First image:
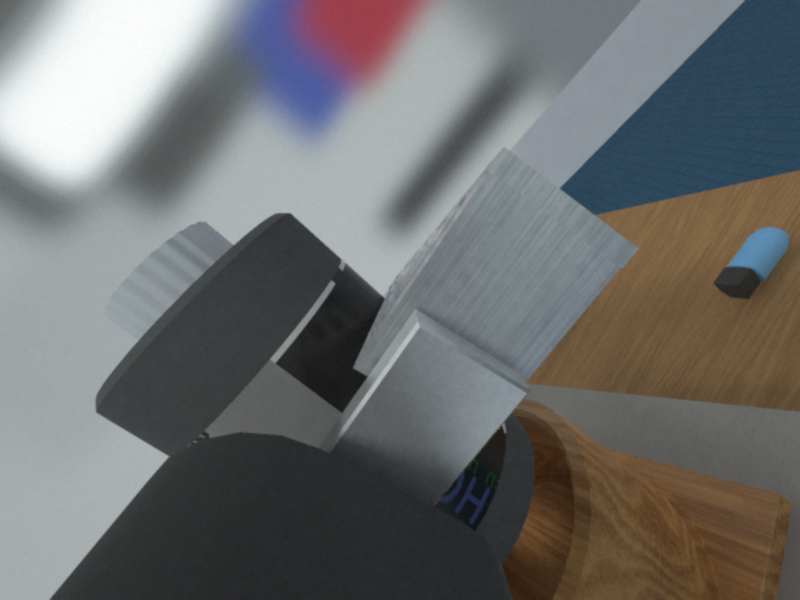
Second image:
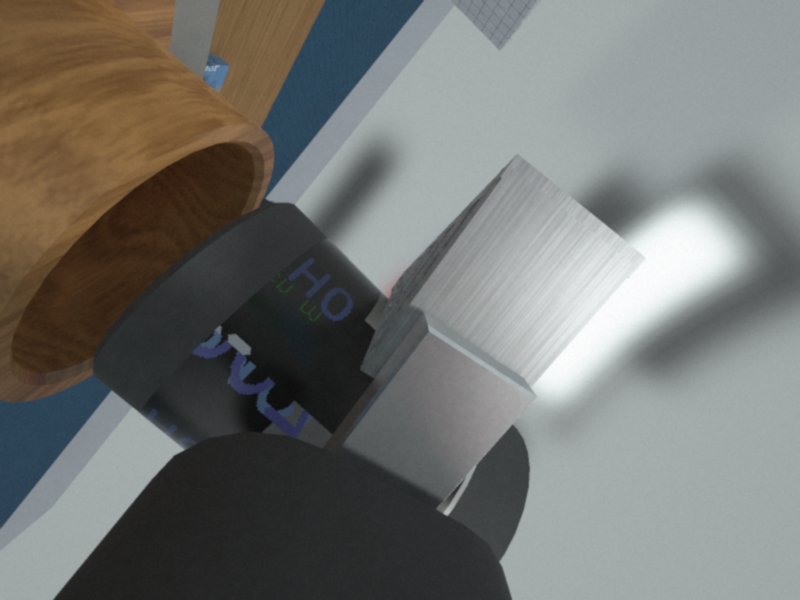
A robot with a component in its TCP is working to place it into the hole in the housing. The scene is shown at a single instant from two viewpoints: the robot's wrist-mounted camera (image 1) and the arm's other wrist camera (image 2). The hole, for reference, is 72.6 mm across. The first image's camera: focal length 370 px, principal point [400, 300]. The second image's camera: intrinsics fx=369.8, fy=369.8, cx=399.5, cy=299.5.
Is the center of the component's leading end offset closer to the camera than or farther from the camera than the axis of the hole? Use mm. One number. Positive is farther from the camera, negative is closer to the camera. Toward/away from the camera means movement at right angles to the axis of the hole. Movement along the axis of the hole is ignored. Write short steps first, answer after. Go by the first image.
The first image: leading end at [453, 490], hole at [476, 511]
The second image: leading end at [205, 282], hole at [168, 262]
Let g be the gap along the axis, d the offset away from the first image's camera, and s the offset downward in the first image
s ≈ -1.8 mm
In the first image it looks 9.1 mm out along the axis: 0.79 g + 0.61 d = 9.1
In the second image it looks -1.5 mm across the axis (down is positive): -0.88 d - 0.48 s = -1.5
Solving: g = 9.4 mm, d = 2.7 mm
Answer: +2.7

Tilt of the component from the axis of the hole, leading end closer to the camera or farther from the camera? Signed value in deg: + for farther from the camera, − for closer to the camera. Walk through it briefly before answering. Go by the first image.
If it were straight, the component would be seen about 56° from end-on
It's seen about 51° from end-on
Its back end leans 56 - 51 = 5° closer to the camera, so its leading end points farther from the camera
Answer: +5

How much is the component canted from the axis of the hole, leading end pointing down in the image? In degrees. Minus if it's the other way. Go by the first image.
+4
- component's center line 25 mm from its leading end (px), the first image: [401, 451]
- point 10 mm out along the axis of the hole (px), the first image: [453, 497]
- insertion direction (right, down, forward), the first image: [0.78, 0.58, 0.22]
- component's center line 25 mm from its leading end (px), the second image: [272, 343]
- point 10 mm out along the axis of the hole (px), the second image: [201, 286]
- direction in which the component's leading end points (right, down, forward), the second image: [-0.69, -0.70, -0.16]
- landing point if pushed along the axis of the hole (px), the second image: [175, 260]
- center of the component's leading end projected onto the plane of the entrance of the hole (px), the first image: [473, 503]

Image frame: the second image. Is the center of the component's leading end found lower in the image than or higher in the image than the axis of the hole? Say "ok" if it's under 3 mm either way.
ok
